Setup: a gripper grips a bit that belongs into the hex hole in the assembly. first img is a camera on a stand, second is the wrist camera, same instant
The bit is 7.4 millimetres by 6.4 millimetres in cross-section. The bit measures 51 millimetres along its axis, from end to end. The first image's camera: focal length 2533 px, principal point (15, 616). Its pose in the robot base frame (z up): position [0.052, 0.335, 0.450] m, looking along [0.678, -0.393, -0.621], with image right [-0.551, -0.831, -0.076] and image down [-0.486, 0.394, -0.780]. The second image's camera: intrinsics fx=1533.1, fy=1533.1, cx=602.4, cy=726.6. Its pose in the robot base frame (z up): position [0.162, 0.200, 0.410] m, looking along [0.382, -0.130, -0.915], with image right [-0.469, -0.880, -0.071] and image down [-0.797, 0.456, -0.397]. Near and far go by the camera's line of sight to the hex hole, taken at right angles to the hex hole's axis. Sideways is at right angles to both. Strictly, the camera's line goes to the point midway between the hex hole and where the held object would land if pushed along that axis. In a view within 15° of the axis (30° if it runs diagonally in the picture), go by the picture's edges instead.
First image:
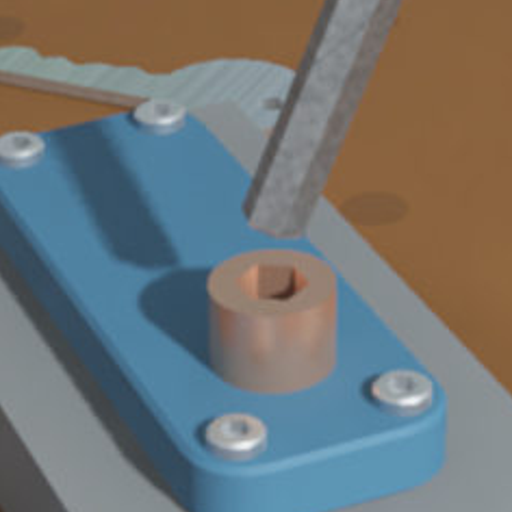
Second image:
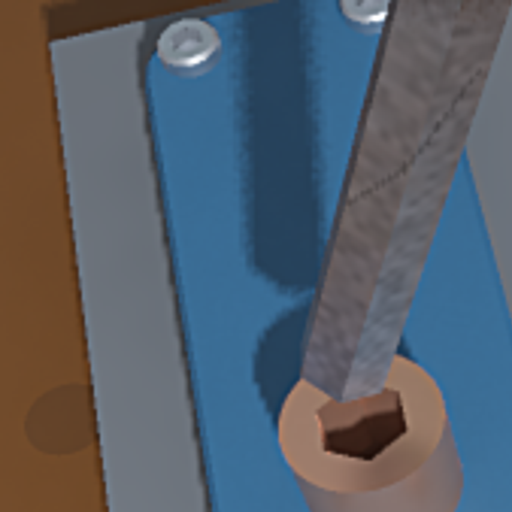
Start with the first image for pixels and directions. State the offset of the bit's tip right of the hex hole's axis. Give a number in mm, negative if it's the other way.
0

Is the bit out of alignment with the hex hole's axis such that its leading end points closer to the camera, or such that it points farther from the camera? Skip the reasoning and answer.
Closer

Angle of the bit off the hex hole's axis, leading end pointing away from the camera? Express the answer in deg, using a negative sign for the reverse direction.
-9

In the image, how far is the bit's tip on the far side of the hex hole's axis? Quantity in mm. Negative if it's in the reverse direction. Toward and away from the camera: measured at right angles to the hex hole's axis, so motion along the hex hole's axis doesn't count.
0

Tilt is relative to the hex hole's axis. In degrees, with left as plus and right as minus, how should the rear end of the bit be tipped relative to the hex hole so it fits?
+22°

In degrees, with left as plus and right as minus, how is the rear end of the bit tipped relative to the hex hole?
-22°

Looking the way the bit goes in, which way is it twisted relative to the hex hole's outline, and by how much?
Clockwise, 12°

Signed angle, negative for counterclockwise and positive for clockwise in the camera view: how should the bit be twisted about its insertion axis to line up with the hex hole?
-12°

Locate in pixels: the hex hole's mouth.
(272, 282)

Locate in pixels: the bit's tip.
(270, 226)

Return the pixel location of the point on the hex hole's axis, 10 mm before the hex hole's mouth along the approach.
(270, 201)

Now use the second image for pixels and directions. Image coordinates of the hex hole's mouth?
(361, 420)

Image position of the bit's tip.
(340, 370)

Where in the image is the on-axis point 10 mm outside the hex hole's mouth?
(333, 345)

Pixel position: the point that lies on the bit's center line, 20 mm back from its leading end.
(396, 180)

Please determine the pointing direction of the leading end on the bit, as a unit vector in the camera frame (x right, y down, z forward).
[-0.33, 0.45, 0.83]

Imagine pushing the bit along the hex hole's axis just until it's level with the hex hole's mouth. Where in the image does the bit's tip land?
(360, 421)

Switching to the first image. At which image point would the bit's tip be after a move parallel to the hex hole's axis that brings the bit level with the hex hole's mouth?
(271, 282)
